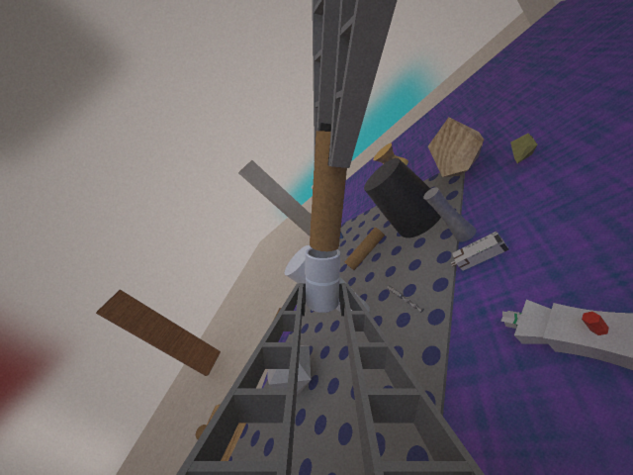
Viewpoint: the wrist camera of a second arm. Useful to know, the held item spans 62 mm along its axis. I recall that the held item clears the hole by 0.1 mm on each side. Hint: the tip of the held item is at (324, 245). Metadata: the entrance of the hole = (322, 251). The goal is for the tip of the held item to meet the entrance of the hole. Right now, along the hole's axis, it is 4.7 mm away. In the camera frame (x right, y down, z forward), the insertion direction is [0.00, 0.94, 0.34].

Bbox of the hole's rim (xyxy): [308, 246, 337, 257]
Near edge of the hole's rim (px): (322, 257)
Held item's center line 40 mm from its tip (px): (329, 176)
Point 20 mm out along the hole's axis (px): (323, 219)
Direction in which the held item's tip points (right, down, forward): [-0.06, 0.93, 0.37]
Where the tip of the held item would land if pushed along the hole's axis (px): (324, 252)

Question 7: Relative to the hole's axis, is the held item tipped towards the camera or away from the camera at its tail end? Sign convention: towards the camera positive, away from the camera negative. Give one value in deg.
2

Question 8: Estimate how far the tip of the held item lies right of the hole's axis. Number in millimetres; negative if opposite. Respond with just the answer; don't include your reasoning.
1
